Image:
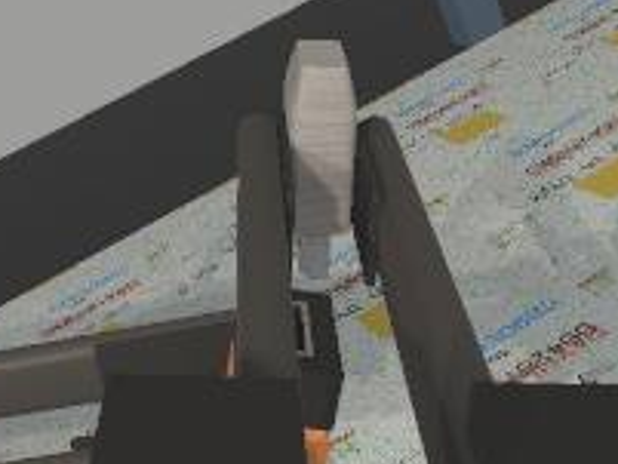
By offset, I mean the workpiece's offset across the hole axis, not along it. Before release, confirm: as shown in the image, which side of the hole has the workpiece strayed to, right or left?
Right
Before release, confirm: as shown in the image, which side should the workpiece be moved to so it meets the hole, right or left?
Left
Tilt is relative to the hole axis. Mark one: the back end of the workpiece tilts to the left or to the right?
left
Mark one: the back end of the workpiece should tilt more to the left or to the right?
right
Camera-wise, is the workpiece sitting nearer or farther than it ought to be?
farther
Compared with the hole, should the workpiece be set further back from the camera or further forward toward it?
Further forward
